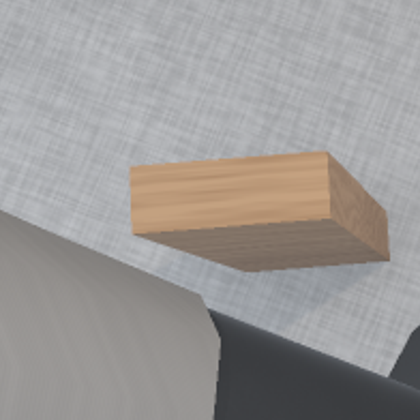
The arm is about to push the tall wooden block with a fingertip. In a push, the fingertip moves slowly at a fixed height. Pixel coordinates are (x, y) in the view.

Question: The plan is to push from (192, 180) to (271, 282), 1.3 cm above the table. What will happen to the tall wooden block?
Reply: It slides, and turns counterclockwise by about 35° (seen from above).
